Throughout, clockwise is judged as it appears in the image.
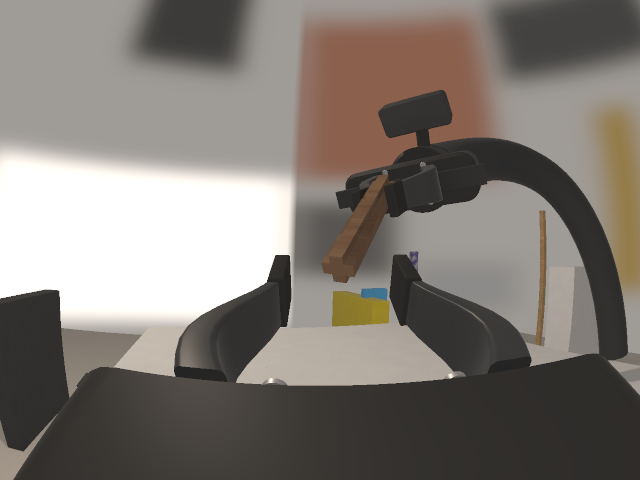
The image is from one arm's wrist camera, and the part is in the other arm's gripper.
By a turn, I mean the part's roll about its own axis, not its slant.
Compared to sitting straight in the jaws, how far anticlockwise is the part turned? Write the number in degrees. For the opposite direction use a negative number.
-14
